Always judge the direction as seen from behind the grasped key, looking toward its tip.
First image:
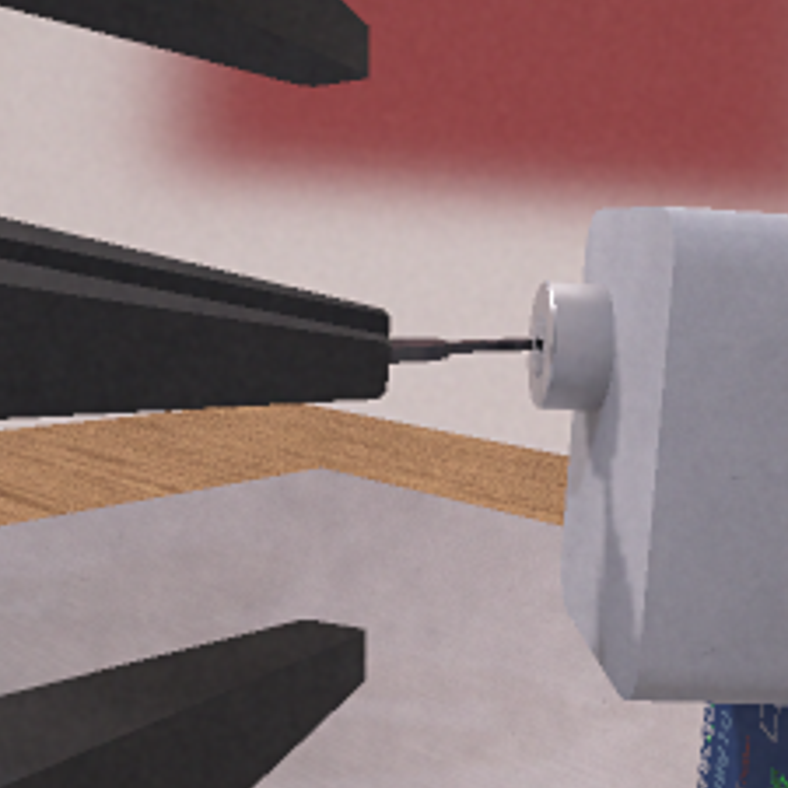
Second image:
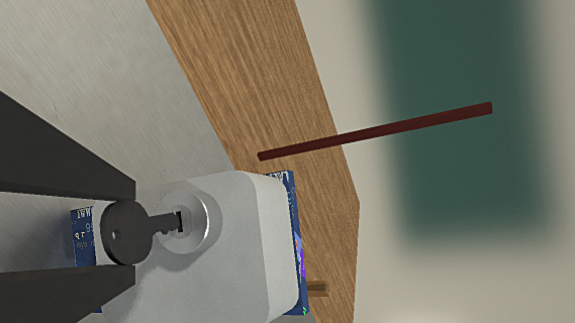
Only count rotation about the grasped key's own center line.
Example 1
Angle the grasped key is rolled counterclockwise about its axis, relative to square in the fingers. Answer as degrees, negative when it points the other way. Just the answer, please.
7

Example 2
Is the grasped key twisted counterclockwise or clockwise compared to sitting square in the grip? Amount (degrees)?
7° counterclockwise
